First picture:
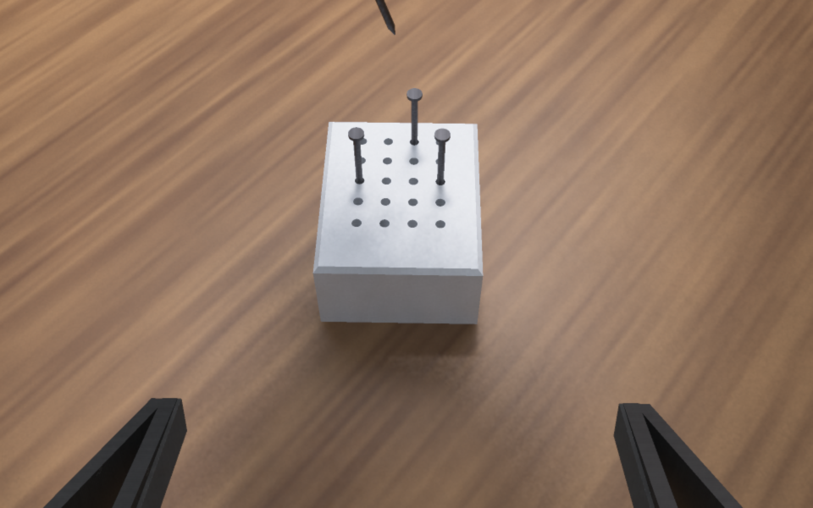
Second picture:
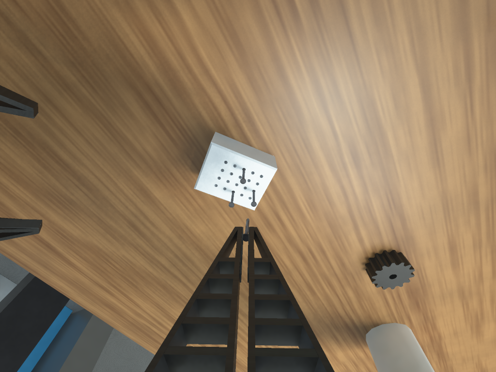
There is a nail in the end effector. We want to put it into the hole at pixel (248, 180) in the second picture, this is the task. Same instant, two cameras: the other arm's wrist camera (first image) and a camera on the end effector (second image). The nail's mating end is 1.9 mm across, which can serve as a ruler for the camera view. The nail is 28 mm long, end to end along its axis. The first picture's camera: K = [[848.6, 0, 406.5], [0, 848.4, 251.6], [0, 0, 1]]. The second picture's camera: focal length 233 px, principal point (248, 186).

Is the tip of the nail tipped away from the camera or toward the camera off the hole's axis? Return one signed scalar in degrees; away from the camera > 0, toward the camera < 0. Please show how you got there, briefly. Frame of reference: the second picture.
If it were straight, the nail would be seen about 39° from end-on
It's seen about 21° from end-on
Its tail end leans 39 - 21 = 18° toward the camera, so its tip points away from the camera
=> 18
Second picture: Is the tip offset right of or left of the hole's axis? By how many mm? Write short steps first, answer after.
Tip at (248, 218), hole at (248, 180)
Gap along the axis ≈ 43.8 mm
Pushed straight in, it lands at (249, 183)
Its miss has a component of 0.1 px right
Scale that way ≈ 1.26 px/mm
Offset = 0.1 / 1.26 = 0.1 mm
=> right, 0.1 mm
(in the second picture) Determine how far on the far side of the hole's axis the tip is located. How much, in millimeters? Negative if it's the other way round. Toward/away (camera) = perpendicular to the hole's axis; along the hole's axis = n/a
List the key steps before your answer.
The second picture: tip at (248, 218), hole at (248, 180)
The first picture: tip at (394, 34), hole at (387, 160)
Let g be the gap along the axis, d the offset away from the second picture's camera, and s the offset to the right in the second picture
s ≈ 0.1 mm
In the second picture it looks 24.0 mm out along the axis: 0.49 g + 0.87 d = 24.0
In the first picture it looks 30.2 mm out along the axis: 0.67 g + 0.24 d + 0.7 s = 30.2
Solving: g = 44.0 mm, d = 2.8 mm
=> 2.8
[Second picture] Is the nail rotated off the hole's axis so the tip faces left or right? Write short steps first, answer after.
Tip at (248, 218)
20 mm back along its center line: (246, 231)
If it were straight, that would be at (247, 240)
The difference has a component of 1.1 px left
At about 1.79 px/mm, that's 1.1 / 1.79 = 0.6 mm
Its tail end leans asin(0.6 / 20) = 2° that way, so its tip points right
=> right
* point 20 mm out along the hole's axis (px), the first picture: (385, 109)
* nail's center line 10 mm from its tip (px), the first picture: (382, 5)
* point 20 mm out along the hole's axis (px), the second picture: (248, 194)
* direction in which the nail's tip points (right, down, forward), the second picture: [0.04, -0.22, 0.97]
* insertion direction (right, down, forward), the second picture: [0.02, -0.51, 0.86]
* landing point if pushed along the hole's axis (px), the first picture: (397, 157)
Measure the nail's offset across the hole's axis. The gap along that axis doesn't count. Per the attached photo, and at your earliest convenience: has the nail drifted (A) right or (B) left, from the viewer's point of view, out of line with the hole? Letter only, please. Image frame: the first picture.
A
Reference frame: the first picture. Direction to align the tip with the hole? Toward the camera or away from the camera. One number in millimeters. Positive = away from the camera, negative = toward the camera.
-1.1
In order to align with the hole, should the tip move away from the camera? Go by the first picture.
no
